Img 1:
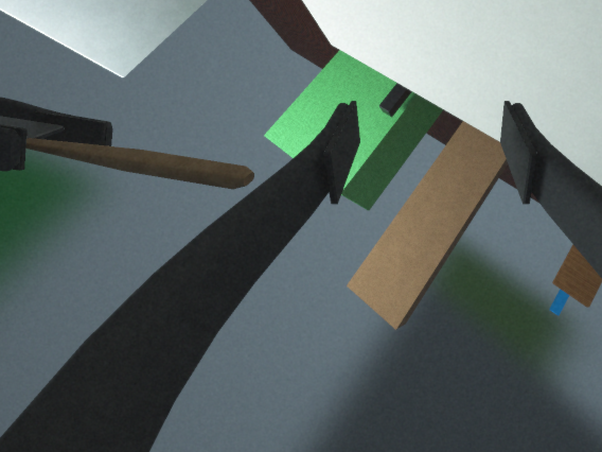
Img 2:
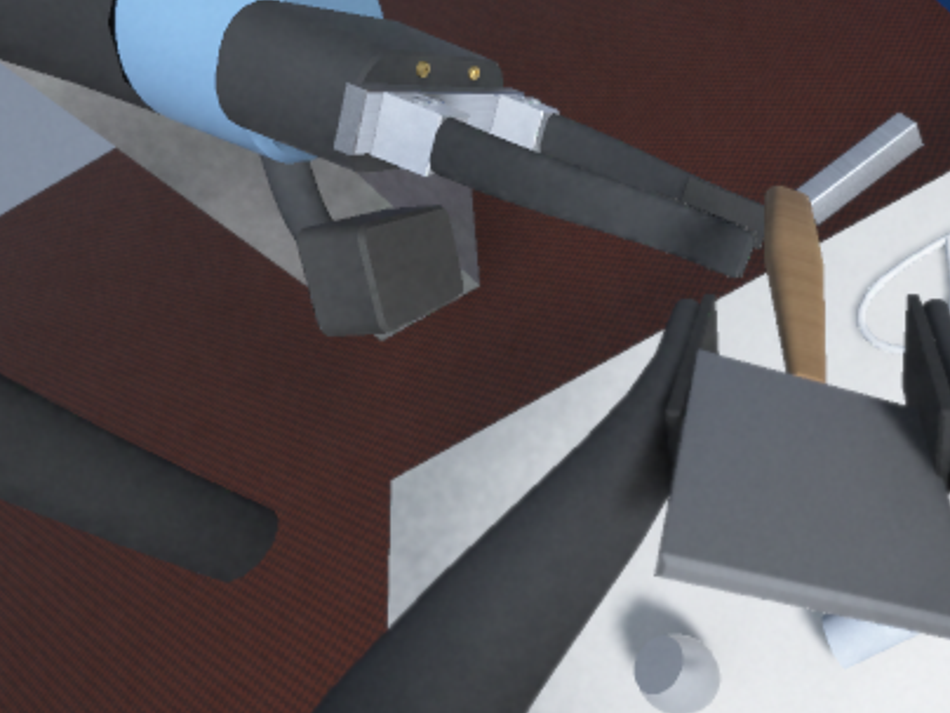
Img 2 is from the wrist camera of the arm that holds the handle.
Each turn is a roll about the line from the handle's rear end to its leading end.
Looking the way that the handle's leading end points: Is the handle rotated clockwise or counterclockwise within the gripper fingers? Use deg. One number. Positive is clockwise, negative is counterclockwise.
18.4
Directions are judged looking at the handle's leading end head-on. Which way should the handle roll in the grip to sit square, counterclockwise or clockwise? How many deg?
18.4 degrees clockwise
